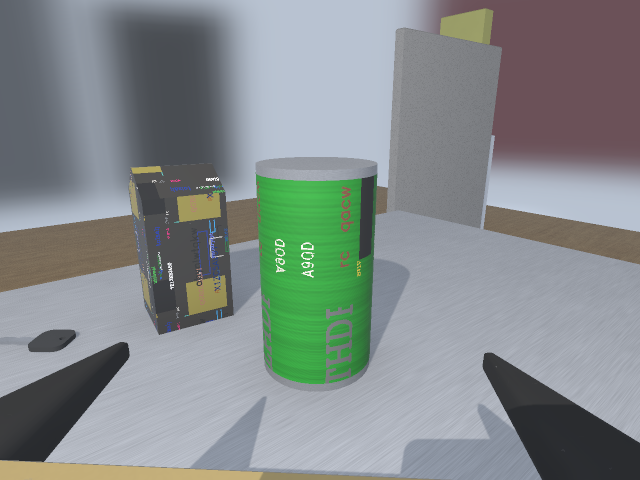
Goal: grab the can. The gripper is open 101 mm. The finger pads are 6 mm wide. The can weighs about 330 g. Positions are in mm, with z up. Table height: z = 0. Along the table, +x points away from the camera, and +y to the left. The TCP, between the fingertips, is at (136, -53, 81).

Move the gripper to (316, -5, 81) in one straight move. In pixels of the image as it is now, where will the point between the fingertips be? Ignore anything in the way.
(245, 211)

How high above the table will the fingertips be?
81 mm

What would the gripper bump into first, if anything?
The can

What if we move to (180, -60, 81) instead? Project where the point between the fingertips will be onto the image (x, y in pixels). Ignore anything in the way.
(326, 290)

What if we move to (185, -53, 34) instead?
(308, 385)

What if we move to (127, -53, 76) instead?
(301, 390)
